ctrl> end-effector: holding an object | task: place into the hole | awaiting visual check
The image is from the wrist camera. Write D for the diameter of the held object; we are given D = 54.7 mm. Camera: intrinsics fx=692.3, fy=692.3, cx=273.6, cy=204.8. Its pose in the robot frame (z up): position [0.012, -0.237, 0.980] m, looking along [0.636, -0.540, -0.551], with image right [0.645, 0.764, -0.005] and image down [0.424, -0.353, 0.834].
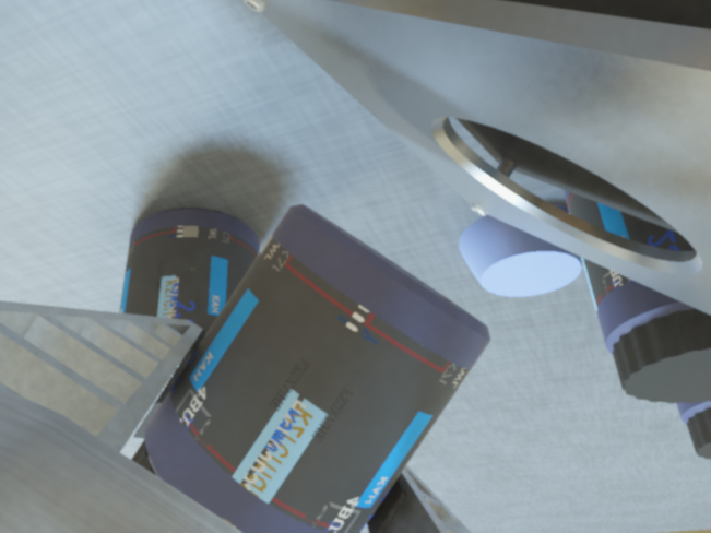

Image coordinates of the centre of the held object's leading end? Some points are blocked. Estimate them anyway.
[392, 263]

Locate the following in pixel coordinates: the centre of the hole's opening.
[553, 196]

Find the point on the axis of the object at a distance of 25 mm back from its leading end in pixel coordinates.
[333, 351]

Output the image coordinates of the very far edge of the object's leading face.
[399, 265]

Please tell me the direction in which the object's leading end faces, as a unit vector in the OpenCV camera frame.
[0.55, -0.83, -0.04]

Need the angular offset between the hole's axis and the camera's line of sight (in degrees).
77°

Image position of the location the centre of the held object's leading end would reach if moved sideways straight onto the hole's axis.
[476, 316]

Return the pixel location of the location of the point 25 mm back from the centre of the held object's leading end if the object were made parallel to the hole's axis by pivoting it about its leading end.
[334, 353]

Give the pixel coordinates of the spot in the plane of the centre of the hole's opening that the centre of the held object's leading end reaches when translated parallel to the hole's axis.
[466, 148]

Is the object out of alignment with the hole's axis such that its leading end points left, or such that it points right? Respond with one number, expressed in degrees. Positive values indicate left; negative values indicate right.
-1

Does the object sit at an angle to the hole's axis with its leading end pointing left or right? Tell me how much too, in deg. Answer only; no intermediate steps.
right, 1°

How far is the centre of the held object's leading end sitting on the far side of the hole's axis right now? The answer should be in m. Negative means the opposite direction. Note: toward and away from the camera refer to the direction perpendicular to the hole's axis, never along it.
0.0009

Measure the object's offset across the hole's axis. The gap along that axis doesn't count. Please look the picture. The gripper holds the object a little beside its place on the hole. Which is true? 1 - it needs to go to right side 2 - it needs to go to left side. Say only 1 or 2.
1

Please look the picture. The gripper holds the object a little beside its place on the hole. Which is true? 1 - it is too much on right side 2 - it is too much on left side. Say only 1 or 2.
2

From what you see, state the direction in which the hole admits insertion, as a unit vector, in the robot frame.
[0.00, 0.71, -0.71]

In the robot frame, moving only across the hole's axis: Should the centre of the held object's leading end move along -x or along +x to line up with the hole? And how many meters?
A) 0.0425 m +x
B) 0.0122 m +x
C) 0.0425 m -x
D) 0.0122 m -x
B

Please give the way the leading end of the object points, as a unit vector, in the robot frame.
[-0.03, 0.74, -0.68]

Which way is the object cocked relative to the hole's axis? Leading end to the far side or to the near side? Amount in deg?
near side, 3°

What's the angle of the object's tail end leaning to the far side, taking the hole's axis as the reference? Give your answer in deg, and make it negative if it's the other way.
3

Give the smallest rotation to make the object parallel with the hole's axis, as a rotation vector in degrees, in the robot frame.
[-3, -1, -1]
